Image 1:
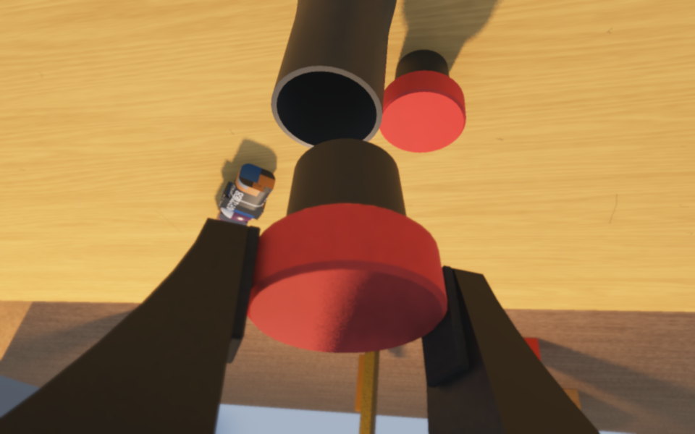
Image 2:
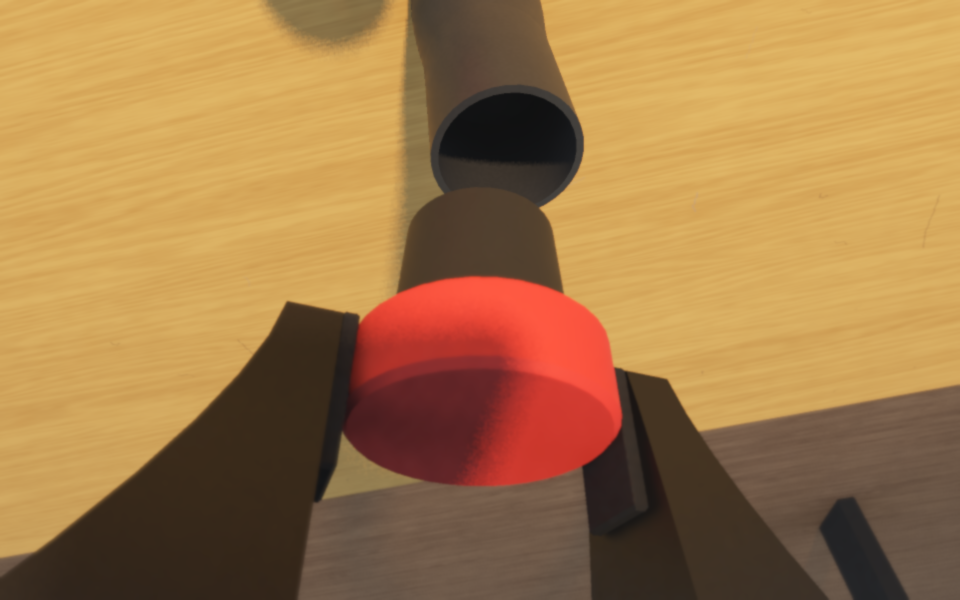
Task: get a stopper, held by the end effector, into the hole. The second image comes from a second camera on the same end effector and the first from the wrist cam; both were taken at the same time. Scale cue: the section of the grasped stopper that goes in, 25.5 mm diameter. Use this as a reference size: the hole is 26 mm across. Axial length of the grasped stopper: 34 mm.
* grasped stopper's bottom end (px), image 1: (346, 178)
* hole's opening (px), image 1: (326, 113)
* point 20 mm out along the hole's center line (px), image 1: (315, 173)
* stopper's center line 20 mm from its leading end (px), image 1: (346, 252)
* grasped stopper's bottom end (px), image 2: (480, 243)
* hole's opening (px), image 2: (507, 157)
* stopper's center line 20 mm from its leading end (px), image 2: (480, 345)
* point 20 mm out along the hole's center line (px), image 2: (523, 227)
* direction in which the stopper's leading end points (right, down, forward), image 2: [0.00, -0.79, 0.62]
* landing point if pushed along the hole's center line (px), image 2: (468, 164)
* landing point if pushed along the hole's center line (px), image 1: (354, 112)
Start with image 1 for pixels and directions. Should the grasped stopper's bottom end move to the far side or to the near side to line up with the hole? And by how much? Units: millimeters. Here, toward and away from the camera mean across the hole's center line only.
2.1 mm to the far side
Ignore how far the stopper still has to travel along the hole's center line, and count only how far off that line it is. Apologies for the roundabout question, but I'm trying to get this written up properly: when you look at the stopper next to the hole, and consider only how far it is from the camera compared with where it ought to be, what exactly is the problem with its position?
It's too close to the camera
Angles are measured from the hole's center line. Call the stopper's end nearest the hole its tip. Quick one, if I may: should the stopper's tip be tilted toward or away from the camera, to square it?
Toward
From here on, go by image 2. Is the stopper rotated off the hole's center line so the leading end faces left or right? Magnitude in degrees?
6° right
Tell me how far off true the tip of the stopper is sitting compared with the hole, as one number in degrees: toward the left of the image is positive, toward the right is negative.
-6°
